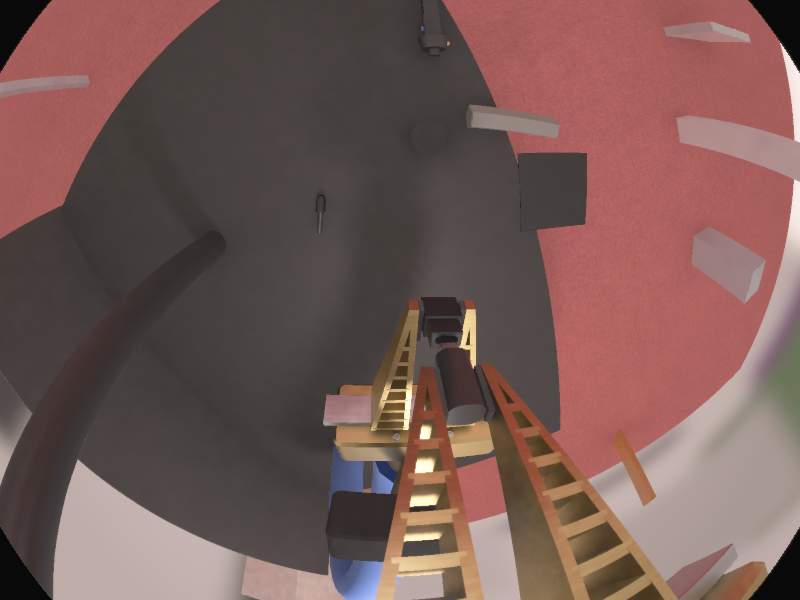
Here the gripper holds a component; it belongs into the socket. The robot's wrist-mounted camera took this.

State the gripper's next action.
It's lined up and straight, so slide it straight in.
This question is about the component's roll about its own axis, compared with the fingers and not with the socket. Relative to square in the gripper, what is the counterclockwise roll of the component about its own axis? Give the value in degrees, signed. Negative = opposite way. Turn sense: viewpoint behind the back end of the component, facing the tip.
0.0
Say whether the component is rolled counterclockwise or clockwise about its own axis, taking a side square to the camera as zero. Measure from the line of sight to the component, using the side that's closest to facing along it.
clockwise
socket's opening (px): (446, 340)
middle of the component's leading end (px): (448, 345)
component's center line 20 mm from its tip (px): (458, 385)
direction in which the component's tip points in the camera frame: [-0.05, -0.53, 0.85]
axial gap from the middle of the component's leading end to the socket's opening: 3.1 mm
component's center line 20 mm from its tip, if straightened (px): (458, 385)
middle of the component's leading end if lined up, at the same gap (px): (448, 345)
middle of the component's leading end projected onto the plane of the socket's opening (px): (446, 340)
